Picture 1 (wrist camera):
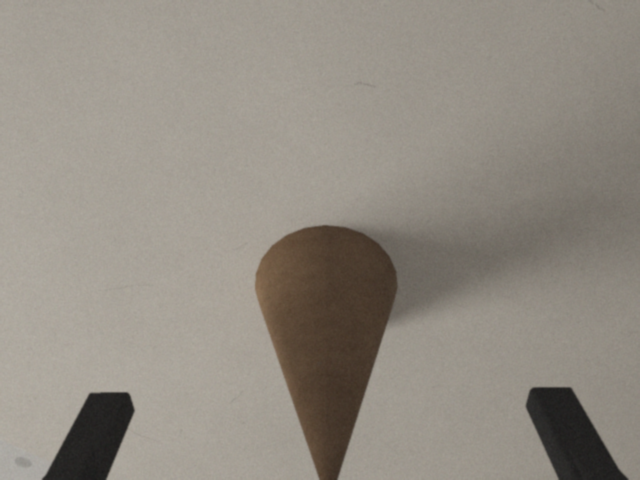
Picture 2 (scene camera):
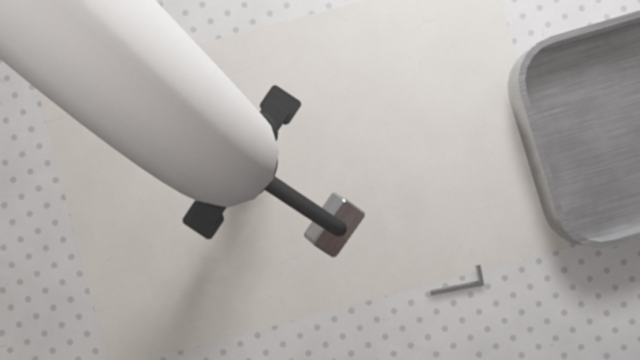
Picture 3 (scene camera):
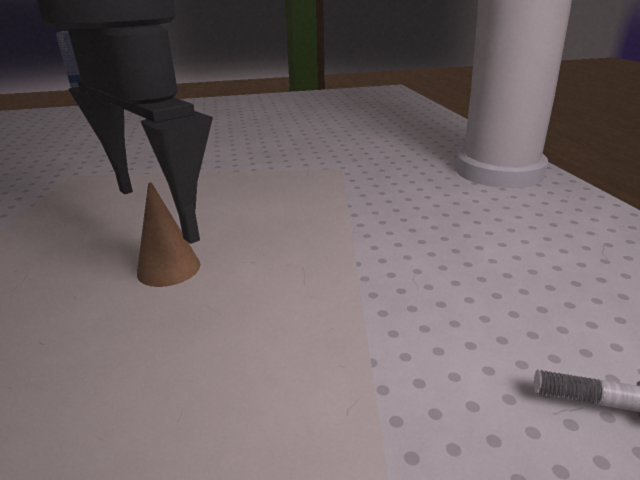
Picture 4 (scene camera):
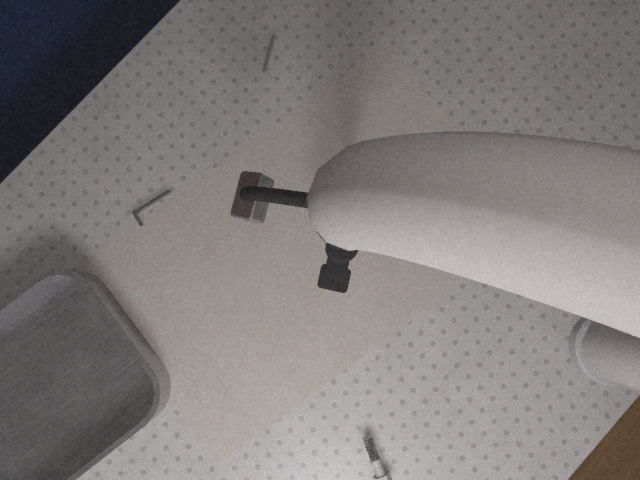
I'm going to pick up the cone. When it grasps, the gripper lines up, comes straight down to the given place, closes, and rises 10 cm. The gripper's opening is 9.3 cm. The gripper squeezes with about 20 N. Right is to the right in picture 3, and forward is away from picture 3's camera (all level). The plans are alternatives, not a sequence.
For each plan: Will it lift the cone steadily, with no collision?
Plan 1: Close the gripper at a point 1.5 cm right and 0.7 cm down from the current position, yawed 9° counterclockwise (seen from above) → No
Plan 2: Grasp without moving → Yes
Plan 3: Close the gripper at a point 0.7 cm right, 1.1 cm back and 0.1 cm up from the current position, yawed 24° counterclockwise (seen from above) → No
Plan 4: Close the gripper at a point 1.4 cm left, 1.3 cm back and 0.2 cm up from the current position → No
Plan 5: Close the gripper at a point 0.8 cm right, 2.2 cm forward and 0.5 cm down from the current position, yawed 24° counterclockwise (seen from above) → No
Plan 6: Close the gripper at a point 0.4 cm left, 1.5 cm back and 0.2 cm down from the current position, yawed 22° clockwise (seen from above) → No
